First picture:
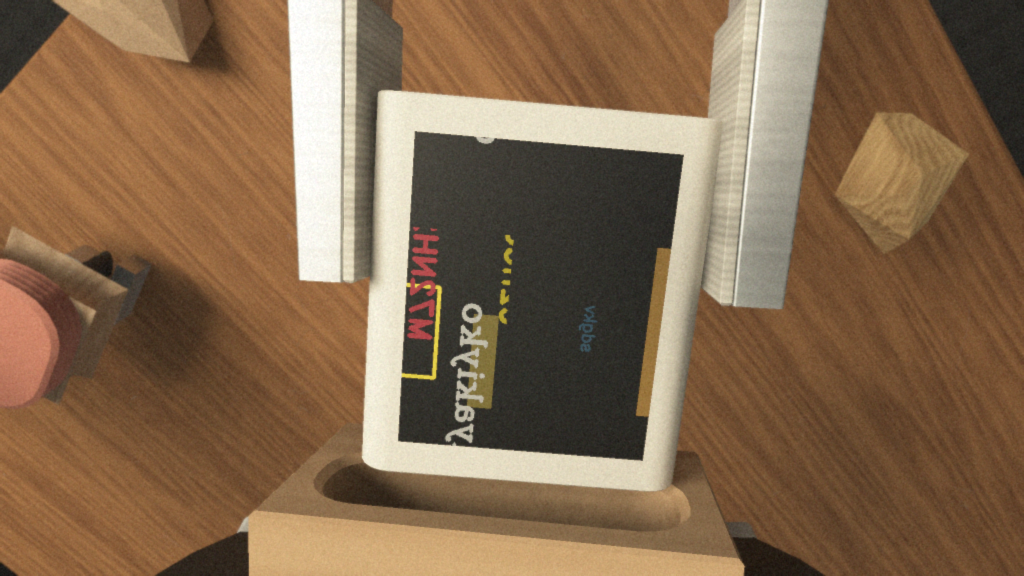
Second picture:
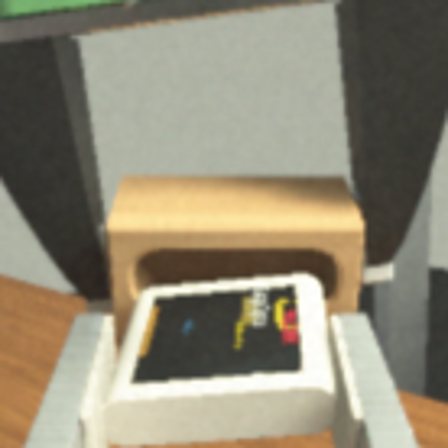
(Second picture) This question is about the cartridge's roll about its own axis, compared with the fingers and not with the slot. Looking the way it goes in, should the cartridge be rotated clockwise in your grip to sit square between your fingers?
Yes
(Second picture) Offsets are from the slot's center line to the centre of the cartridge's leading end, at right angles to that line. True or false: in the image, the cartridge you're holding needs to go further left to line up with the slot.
False
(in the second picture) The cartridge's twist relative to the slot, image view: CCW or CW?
CCW
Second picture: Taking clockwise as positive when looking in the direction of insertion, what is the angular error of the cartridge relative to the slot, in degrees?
-7°
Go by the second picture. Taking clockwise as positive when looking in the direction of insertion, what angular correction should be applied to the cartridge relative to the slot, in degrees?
7°
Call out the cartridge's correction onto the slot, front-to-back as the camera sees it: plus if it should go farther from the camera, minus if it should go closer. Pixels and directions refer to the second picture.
-5.8 mm
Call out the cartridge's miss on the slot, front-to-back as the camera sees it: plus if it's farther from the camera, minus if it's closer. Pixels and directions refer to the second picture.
+5.8 mm
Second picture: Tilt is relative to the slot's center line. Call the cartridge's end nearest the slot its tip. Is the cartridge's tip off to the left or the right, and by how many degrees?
The right, 3°
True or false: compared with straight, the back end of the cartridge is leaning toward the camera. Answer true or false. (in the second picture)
true
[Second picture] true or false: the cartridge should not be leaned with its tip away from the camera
true
